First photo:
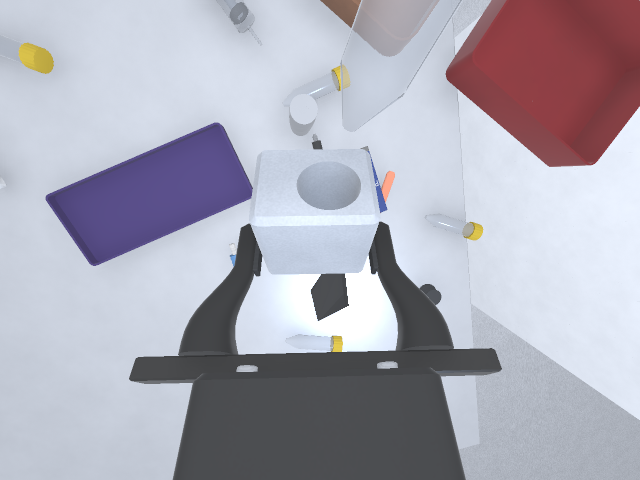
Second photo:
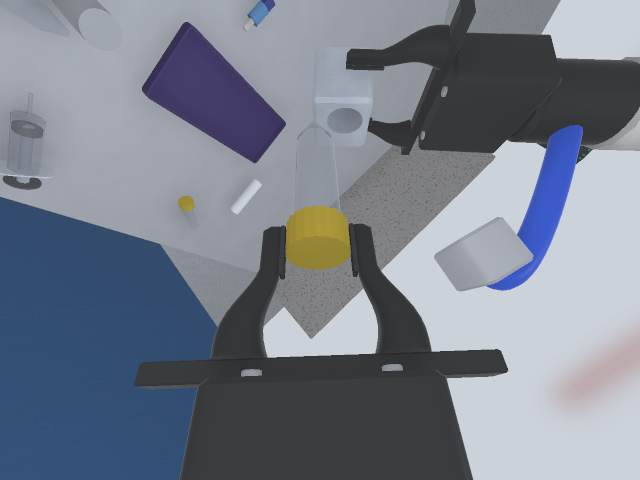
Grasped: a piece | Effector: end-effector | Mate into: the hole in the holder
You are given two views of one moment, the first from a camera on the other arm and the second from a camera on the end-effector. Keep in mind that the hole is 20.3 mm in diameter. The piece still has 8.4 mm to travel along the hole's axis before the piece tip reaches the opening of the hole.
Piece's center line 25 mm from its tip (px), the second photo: (314, 155)
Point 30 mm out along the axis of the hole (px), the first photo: (333, 89)
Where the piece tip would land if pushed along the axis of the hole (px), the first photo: (347, 147)
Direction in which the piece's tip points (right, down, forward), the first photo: [-0.29, 0.43, 0.85]
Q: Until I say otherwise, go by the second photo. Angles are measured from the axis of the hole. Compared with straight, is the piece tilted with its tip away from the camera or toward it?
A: It's tilted with its tip away from the camera.
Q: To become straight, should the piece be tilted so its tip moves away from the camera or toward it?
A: It should be tilted so its tip moves toward the camera.
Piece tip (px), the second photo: (313, 124)
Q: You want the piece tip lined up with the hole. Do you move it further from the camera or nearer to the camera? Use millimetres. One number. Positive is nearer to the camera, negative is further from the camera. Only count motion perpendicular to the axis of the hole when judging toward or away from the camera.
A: -6.8
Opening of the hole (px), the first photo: (328, 184)
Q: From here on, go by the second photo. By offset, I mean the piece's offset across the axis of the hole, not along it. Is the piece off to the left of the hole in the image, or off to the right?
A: It's off to the left.
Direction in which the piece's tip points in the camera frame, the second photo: [-0.03, -0.83, 0.56]
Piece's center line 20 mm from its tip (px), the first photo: (379, 64)
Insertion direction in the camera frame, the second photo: [0.03, -0.95, 0.30]
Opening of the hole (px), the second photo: (344, 121)
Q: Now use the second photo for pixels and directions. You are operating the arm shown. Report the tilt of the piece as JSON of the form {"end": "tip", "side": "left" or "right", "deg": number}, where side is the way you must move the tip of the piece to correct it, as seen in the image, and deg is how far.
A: {"end": "tip", "side": "right", "deg": 4}
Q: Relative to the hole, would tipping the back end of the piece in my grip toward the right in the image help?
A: No
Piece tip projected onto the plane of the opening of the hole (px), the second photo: (314, 112)
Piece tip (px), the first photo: (349, 126)
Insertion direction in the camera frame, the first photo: [-0.01, 0.51, 0.86]
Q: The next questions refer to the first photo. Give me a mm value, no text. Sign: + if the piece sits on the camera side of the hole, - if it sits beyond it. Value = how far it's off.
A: -17.5
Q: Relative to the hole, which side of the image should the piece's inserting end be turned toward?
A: Right
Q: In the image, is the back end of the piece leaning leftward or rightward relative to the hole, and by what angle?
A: Rightward, 17°
